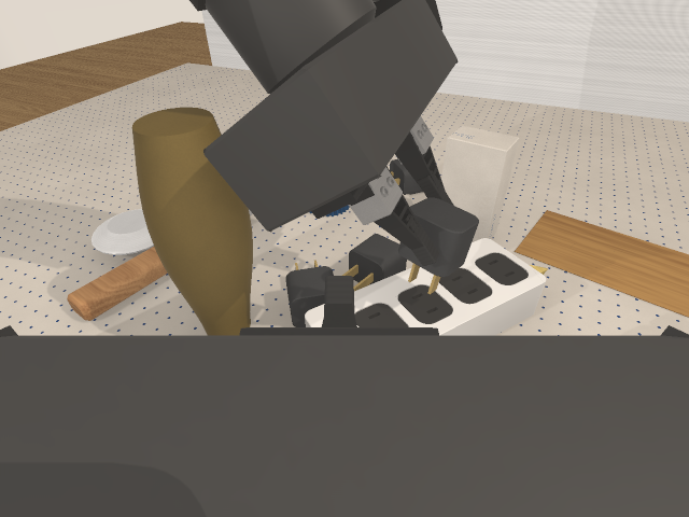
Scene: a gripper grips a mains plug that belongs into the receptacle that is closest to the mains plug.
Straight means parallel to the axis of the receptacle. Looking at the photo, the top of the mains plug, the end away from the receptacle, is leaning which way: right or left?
right
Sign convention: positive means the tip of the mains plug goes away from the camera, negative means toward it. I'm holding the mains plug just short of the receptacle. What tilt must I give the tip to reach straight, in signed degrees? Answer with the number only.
6
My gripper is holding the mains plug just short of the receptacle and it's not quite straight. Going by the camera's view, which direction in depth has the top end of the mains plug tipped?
Away from the camera
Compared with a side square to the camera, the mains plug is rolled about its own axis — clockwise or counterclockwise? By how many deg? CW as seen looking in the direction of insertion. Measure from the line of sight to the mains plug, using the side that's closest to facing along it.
Clockwise, 23 degrees
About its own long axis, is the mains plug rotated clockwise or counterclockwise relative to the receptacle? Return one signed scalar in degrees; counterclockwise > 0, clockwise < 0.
18
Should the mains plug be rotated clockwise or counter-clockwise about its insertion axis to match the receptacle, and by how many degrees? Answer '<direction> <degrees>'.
clockwise 18
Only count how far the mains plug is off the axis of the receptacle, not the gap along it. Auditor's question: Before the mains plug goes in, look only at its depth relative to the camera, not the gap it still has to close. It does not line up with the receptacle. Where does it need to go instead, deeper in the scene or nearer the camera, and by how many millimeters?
Nearer the camera, 1.7 mm
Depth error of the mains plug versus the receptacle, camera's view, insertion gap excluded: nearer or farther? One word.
farther
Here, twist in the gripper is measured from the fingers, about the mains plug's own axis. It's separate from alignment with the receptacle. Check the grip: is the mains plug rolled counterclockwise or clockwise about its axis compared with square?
Clockwise
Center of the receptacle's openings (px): (424, 303)
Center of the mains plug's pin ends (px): (421, 286)
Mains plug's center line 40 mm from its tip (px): (441, 221)
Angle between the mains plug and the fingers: 44 degrees
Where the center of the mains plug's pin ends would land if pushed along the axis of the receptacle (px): (420, 300)
